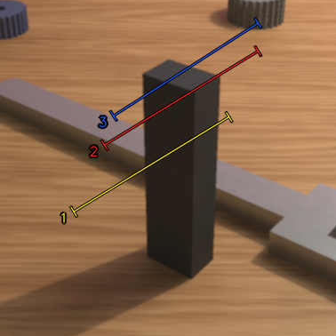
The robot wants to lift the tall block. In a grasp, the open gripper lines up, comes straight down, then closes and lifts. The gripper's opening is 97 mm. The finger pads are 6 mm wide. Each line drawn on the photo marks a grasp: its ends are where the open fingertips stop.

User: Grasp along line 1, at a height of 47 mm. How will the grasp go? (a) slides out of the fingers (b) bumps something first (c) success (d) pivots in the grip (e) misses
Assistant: c
